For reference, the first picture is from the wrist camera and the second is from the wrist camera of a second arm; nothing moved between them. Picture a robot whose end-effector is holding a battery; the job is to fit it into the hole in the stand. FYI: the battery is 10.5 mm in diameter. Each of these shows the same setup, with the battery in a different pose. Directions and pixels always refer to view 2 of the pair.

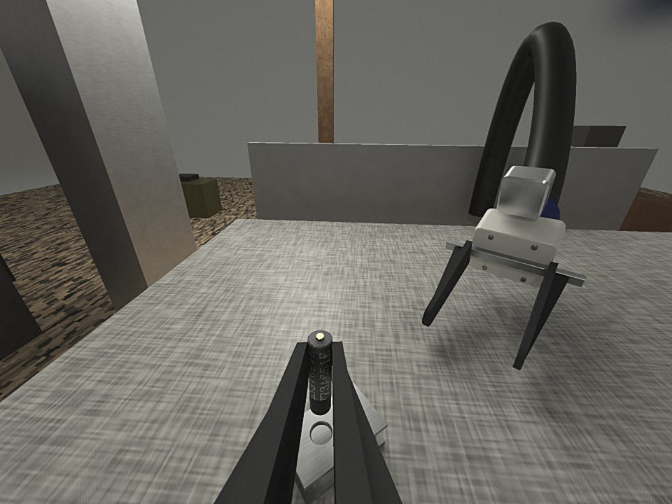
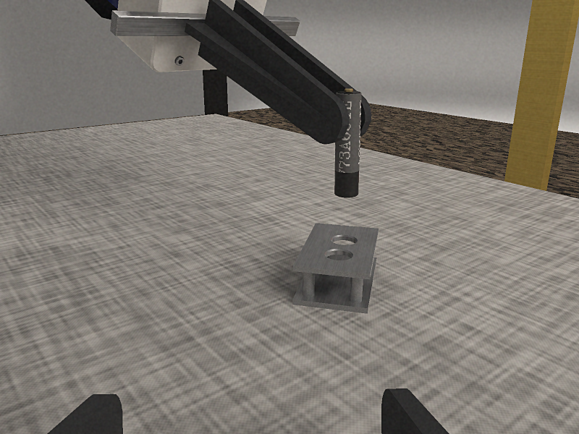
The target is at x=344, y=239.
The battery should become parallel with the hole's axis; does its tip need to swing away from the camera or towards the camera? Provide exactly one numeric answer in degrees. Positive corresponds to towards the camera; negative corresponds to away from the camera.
0

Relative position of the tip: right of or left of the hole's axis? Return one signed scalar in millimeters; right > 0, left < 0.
0

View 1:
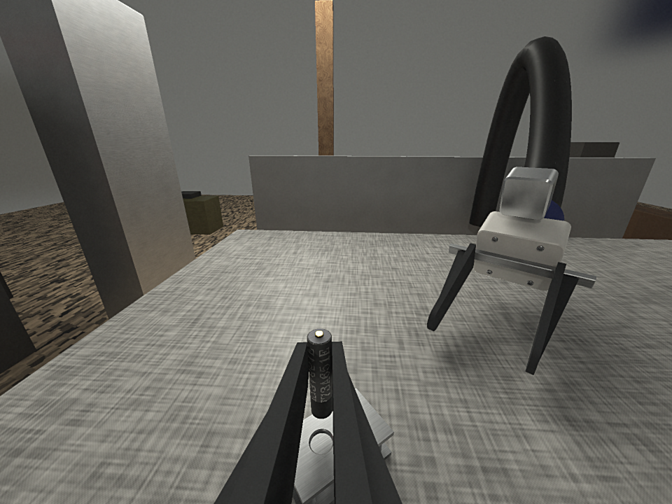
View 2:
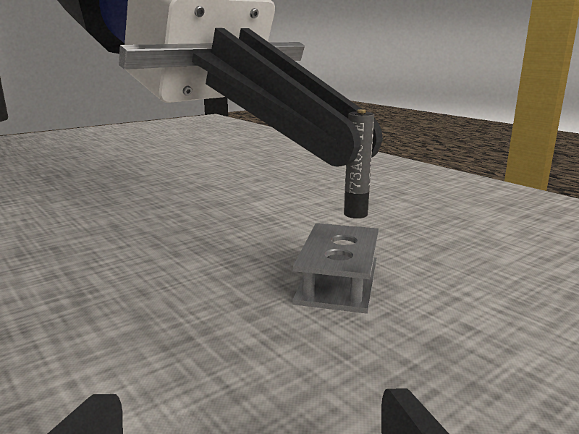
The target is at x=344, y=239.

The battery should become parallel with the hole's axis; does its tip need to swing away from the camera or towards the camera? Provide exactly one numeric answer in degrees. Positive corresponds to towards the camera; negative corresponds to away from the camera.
0

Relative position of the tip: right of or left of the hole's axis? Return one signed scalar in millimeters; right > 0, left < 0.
+5
